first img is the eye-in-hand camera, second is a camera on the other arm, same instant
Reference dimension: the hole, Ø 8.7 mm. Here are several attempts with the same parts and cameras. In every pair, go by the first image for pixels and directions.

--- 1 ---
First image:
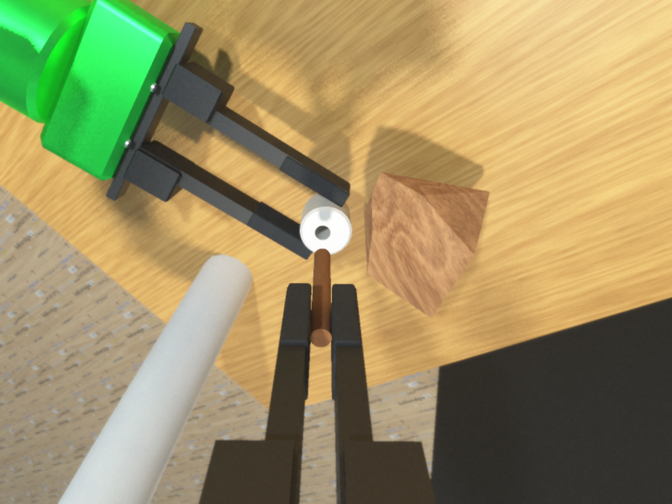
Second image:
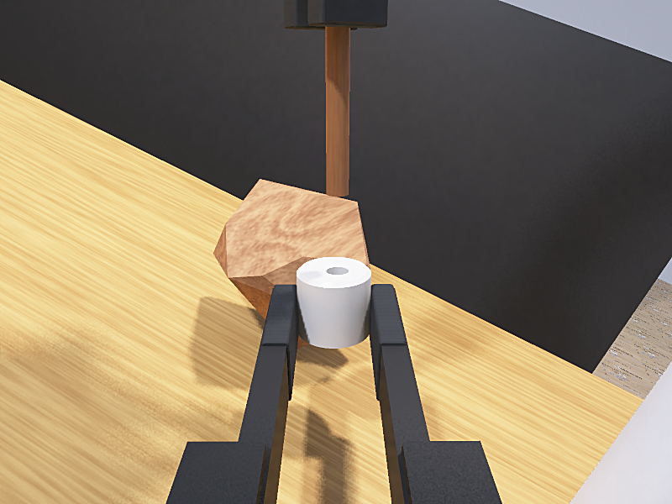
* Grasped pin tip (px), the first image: (322, 255)
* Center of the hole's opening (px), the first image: (322, 233)
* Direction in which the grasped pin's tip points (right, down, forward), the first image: [-0.02, -0.41, 0.91]
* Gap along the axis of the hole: 29.6 mm

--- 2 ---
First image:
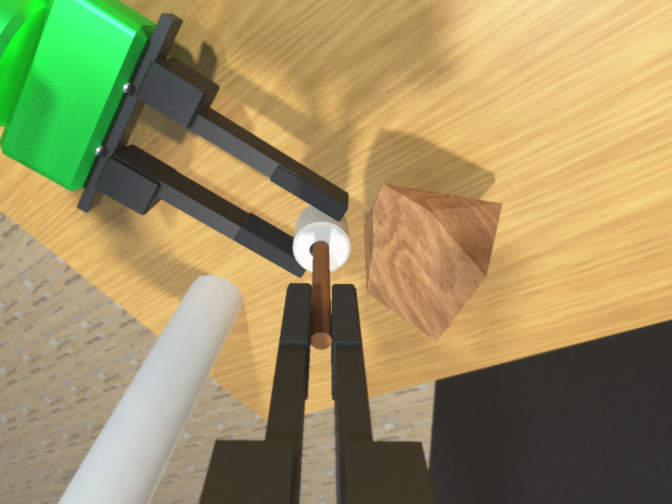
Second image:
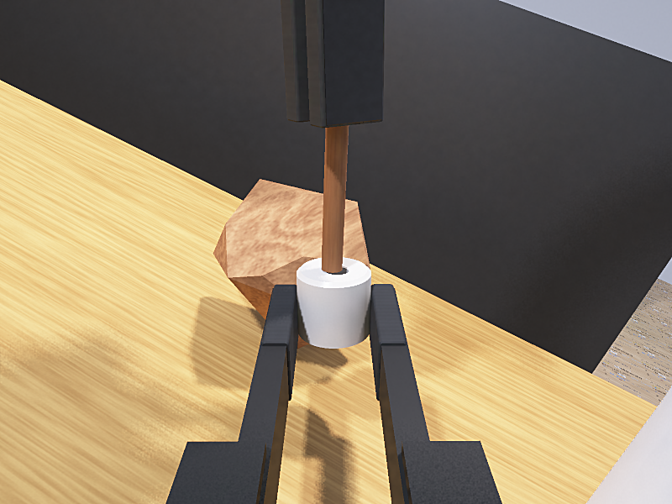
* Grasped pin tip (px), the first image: (321, 247)
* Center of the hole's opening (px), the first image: (318, 250)
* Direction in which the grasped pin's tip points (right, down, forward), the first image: [-0.02, -0.48, 0.88]
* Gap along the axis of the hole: 0.3 mm

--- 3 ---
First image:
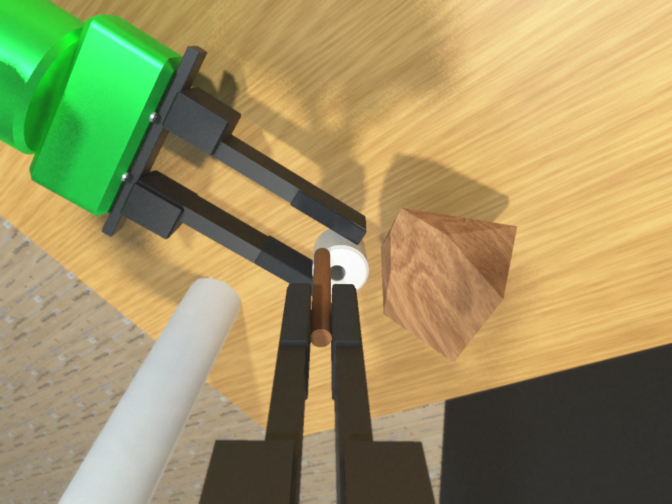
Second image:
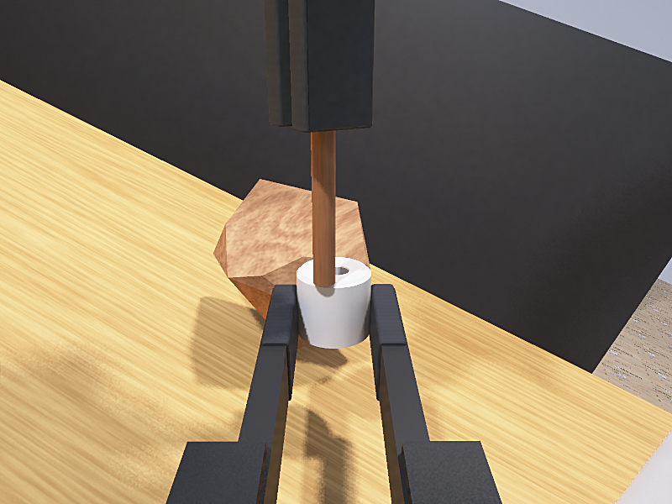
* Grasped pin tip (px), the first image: (322, 255)
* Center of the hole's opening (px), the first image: (337, 273)
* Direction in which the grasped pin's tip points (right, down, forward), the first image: [-0.02, -0.41, 0.91]
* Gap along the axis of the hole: 0.2 mm
